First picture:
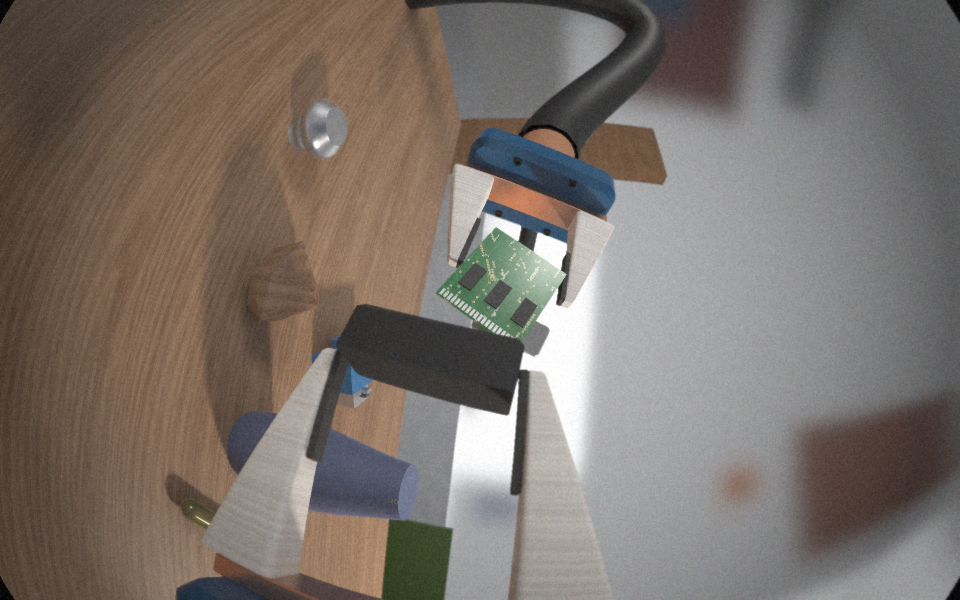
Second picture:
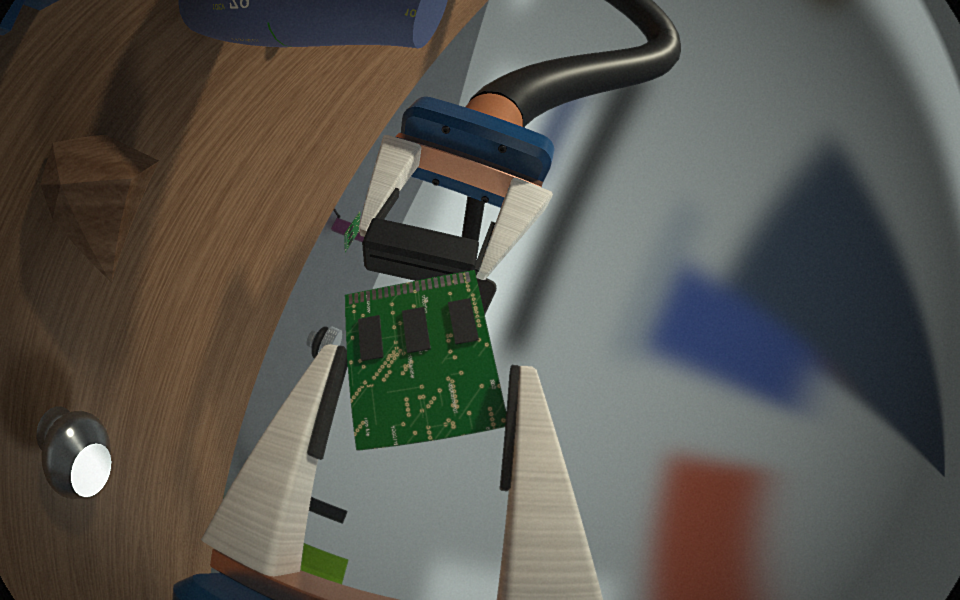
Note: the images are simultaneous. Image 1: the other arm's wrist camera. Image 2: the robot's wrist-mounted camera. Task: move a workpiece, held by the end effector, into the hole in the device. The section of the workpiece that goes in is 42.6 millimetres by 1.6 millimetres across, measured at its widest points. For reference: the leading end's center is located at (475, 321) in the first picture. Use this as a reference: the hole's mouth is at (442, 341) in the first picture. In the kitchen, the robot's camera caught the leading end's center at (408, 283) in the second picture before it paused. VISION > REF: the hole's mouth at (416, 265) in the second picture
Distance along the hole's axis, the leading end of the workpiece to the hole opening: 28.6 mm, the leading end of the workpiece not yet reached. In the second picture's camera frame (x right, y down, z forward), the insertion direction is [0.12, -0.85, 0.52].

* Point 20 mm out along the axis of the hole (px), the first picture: (461, 292)
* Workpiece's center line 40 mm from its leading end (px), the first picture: (522, 261)
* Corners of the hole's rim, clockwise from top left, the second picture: (369, 253), (464, 275), (463, 277), (369, 256)
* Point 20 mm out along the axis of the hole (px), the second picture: (405, 304)
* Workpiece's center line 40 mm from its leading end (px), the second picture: (426, 409)
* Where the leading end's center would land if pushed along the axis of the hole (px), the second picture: (427, 218)
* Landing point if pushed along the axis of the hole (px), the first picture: (455, 381)
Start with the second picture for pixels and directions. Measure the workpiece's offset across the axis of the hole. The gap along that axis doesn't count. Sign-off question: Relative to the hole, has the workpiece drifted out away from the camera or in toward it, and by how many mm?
In toward the camera, 31 mm
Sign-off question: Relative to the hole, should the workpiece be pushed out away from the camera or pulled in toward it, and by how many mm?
Out away from the camera, 31 mm
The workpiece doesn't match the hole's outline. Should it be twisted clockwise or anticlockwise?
clockwise
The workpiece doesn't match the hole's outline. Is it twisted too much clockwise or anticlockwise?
anticlockwise
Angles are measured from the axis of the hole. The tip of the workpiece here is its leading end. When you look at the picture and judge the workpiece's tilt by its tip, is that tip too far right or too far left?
The tip is too far left.
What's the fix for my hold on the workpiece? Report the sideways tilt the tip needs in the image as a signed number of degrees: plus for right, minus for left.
19°
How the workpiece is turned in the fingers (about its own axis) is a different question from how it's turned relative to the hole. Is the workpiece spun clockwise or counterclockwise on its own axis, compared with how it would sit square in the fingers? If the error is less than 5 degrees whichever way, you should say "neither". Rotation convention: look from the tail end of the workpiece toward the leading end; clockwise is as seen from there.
neither
